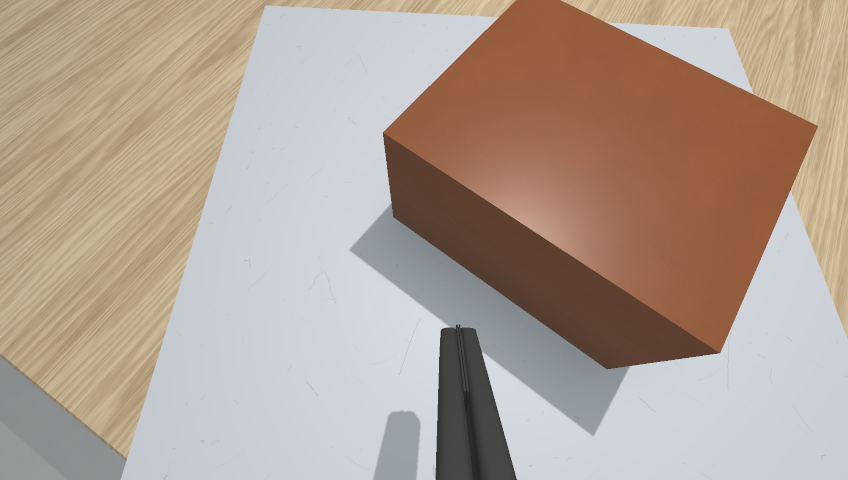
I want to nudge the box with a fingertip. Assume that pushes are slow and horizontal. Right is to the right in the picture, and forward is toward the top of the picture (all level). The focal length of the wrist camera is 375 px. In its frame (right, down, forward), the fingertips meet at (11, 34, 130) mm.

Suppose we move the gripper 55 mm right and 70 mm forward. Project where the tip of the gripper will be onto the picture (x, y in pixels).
(580, 169)

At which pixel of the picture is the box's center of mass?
(569, 179)

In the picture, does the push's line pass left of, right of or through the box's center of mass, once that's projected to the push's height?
Through it

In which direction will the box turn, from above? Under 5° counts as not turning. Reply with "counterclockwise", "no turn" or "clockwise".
no turn
